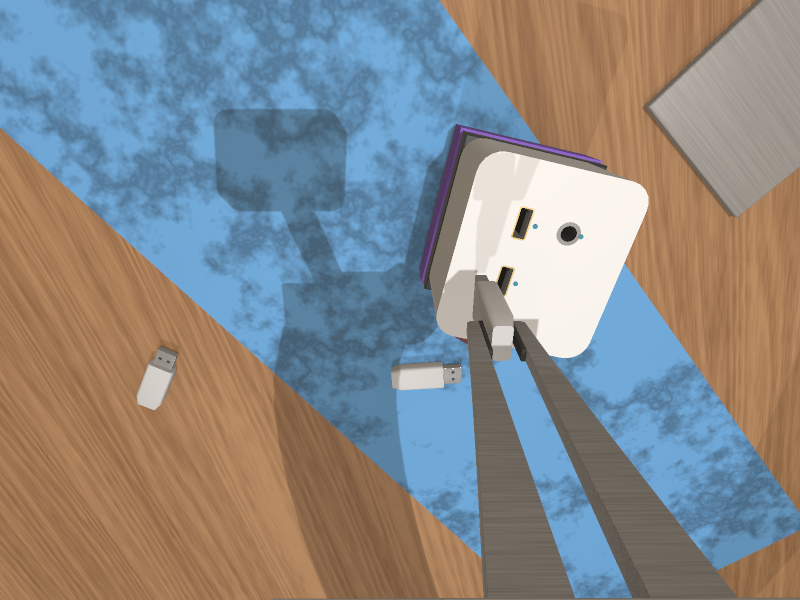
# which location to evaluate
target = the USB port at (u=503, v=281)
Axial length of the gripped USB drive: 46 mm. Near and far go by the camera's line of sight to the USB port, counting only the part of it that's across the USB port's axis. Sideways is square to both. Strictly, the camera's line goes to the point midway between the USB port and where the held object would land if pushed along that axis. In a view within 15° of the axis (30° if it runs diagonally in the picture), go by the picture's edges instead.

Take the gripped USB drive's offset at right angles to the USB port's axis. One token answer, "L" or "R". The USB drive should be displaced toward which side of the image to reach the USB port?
R
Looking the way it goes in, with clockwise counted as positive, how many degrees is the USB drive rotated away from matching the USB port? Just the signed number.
-12.4
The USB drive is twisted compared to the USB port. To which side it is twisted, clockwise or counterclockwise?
Counterclockwise
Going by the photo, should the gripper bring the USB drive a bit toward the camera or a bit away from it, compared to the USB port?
A bit away from the camera, 7 mm.
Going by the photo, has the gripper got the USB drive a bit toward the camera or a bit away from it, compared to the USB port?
A bit toward the camera, 7 mm.
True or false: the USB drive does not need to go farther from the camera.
False
